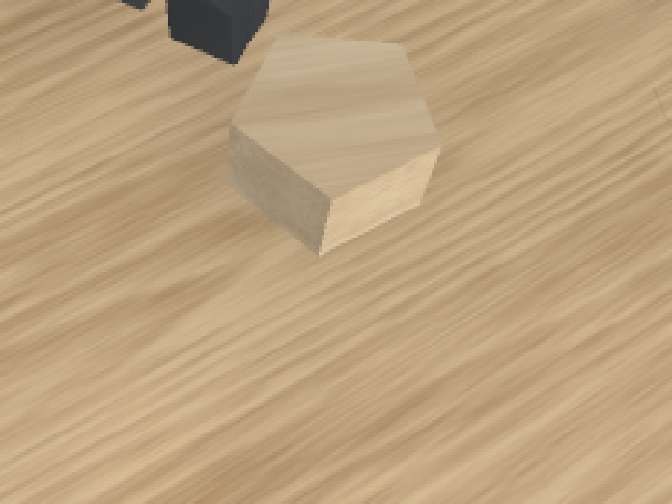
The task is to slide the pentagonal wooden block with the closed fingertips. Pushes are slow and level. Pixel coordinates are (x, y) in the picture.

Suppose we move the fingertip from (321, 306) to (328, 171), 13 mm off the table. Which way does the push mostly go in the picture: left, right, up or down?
up

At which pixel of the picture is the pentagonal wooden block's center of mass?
(330, 138)

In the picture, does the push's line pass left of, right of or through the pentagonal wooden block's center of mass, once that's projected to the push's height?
Through it

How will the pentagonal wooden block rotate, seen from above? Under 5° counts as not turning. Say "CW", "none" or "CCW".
none
